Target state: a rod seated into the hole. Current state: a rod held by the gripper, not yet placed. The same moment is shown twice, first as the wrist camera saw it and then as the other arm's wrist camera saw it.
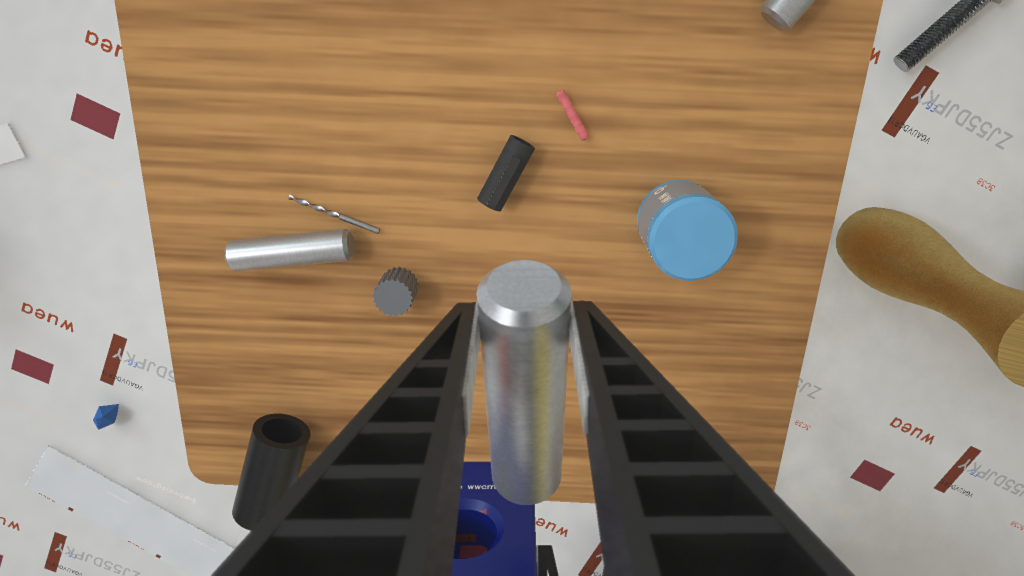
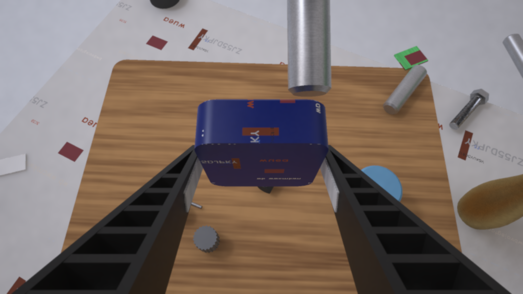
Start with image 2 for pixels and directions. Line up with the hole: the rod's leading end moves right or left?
left
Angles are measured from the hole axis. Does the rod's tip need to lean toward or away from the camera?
It needs to lean toward the camera.
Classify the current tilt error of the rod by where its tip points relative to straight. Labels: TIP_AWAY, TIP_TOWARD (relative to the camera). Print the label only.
TIP_AWAY
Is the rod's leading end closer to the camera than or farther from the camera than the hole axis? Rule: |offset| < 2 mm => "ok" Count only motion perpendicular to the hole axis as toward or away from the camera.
farther
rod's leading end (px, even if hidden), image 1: [526, 476]
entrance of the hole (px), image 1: [462, 527]
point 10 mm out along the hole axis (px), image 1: [461, 496]
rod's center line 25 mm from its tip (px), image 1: [525, 419]
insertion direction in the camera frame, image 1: [0.01, 0.92, 0.39]
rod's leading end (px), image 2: [309, 94]
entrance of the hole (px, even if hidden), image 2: [269, 127]
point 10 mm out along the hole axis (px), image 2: [268, 104]
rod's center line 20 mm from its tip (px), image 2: [308, 45]
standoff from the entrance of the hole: 16 mm
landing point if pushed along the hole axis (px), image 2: [311, 128]
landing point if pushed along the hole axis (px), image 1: [526, 524]
